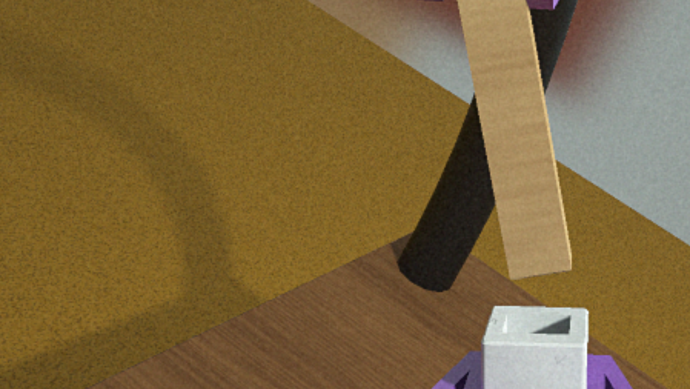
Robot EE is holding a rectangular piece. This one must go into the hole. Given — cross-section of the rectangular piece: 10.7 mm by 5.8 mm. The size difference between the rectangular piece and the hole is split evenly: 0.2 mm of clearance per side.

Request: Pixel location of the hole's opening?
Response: (537, 323)
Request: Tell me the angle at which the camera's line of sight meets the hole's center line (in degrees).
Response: 60°
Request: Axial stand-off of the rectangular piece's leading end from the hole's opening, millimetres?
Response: 7.3 mm
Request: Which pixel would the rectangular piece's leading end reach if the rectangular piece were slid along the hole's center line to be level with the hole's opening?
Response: (541, 307)
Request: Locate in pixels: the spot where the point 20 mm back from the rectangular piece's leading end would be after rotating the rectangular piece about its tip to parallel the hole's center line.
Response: (544, 160)
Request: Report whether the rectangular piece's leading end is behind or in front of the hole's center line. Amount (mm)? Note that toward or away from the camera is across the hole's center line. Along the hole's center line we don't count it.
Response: behind, 5.5 mm
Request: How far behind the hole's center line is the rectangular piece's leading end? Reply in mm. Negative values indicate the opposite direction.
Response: 5.5
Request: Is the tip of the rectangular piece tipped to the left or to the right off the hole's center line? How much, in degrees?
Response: right, 11°
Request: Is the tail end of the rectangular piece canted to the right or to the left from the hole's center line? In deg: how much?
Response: left, 11°
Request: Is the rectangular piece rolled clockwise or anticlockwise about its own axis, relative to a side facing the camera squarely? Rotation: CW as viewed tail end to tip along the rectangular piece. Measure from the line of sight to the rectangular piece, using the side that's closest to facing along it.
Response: clockwise
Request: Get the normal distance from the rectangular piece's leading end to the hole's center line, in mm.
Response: 5.5 mm
